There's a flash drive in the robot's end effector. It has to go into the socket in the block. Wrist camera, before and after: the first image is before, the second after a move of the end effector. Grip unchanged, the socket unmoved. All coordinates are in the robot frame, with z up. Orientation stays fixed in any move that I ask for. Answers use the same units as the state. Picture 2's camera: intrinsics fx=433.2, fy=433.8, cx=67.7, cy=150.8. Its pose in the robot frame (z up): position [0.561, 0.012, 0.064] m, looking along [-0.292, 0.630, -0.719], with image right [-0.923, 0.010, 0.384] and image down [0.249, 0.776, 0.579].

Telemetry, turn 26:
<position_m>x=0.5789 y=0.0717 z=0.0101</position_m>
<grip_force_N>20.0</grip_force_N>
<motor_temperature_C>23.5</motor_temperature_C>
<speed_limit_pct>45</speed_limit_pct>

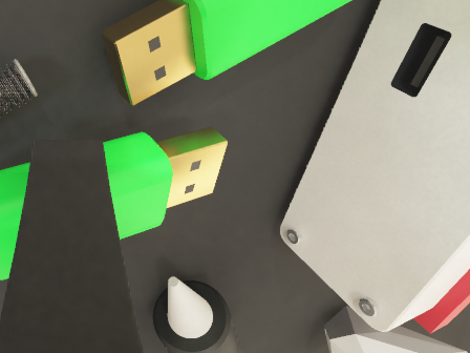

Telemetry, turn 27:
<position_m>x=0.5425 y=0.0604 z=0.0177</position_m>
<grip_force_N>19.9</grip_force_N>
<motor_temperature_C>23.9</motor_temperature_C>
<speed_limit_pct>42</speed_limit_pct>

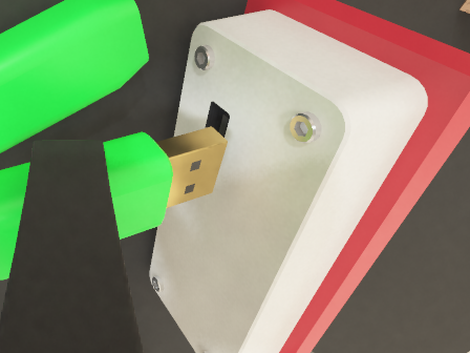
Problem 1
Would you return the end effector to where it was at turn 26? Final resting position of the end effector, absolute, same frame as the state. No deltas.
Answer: x=0.5789 y=0.0717 z=0.0101

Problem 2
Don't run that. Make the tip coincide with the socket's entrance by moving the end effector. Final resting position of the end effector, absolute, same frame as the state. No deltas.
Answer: x=0.5380 y=0.0605 z=0.0120
